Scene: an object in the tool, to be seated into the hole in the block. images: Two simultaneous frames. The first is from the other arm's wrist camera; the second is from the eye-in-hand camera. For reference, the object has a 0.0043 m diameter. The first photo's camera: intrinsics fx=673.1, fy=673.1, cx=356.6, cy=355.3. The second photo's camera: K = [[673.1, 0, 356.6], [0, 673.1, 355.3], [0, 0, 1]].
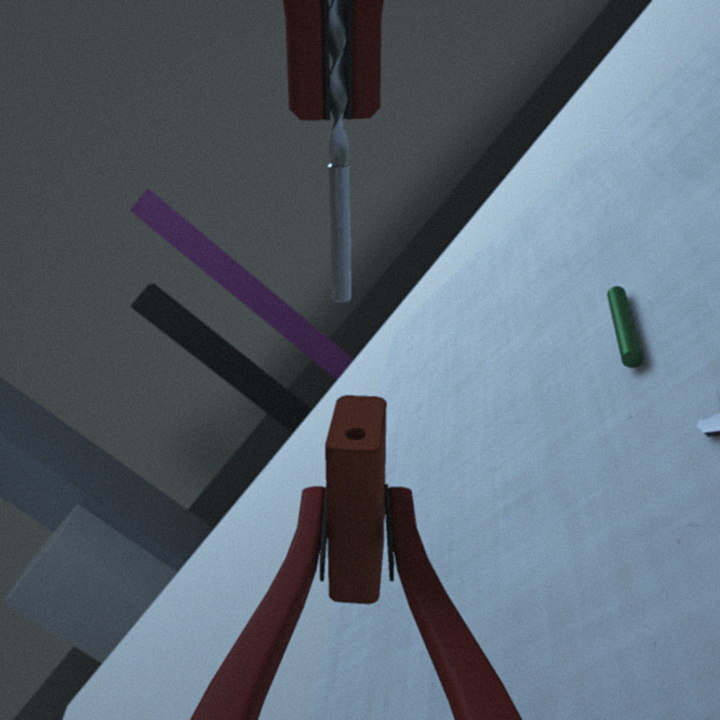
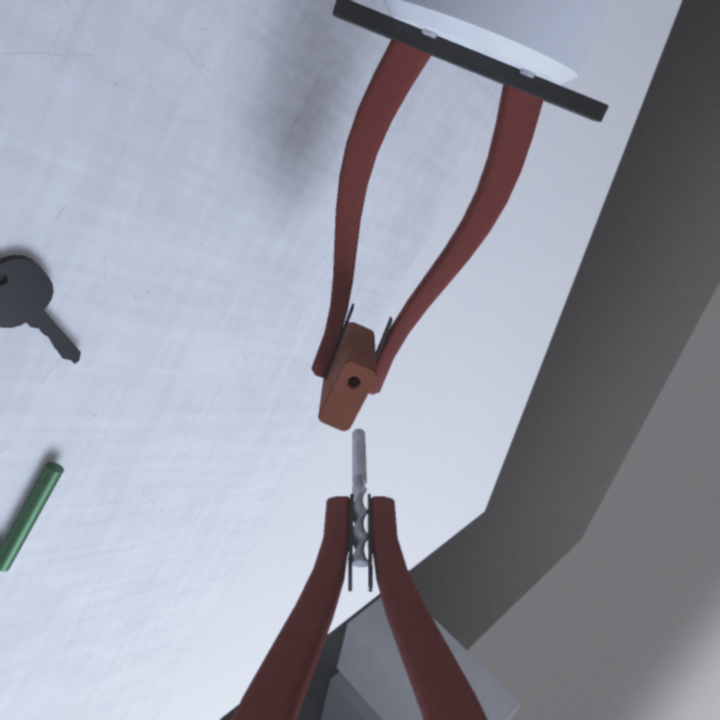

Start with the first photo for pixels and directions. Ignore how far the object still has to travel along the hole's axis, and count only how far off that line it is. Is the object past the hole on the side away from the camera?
Yes
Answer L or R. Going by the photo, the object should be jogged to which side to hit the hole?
R
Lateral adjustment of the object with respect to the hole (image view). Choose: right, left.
Right
